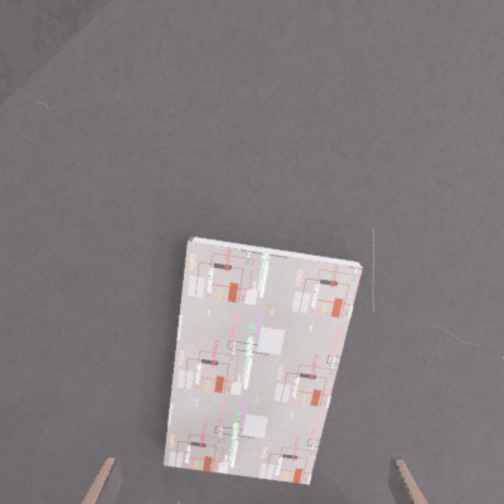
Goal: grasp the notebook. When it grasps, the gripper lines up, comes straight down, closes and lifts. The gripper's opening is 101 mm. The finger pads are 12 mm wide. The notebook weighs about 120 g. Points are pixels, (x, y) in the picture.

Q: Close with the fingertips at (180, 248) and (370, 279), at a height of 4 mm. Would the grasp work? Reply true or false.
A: true
